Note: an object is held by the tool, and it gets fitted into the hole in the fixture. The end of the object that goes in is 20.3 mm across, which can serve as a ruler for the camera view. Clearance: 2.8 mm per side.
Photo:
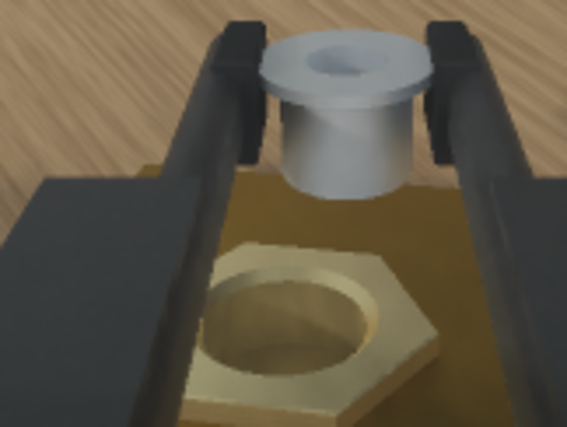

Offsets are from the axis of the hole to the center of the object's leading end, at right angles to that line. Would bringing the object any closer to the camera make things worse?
No
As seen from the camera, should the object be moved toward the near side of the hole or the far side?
near
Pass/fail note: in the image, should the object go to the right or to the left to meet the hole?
To the left
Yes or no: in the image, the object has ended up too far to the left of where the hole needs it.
No
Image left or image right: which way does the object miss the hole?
Image right
